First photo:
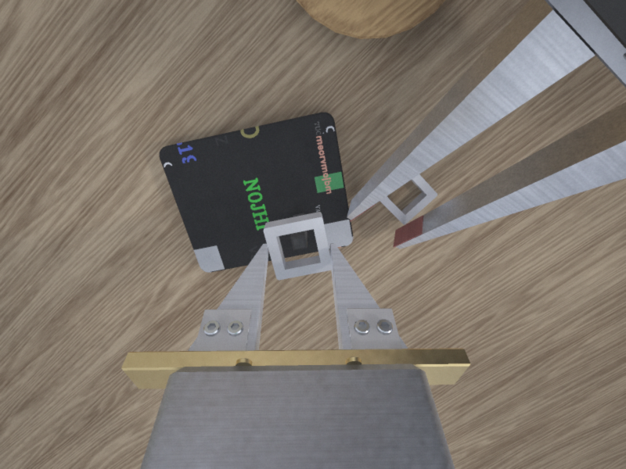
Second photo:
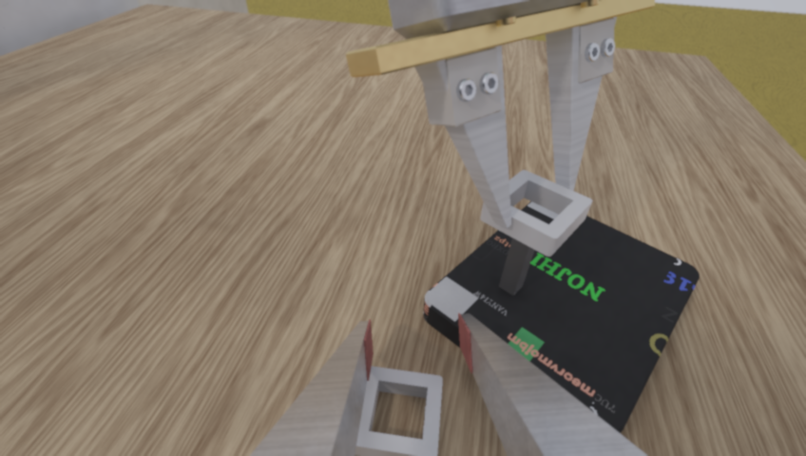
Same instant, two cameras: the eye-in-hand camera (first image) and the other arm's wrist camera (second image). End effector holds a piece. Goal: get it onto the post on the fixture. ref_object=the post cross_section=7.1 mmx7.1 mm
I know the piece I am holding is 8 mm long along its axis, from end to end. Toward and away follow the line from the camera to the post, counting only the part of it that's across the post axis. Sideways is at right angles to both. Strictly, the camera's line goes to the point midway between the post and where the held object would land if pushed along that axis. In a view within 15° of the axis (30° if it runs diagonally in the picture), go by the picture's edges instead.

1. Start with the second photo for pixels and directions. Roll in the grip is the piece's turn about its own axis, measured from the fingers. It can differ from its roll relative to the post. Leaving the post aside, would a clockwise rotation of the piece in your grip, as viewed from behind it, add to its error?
No

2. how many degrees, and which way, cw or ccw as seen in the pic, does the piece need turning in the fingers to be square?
12° cw

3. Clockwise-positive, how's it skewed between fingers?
-12°
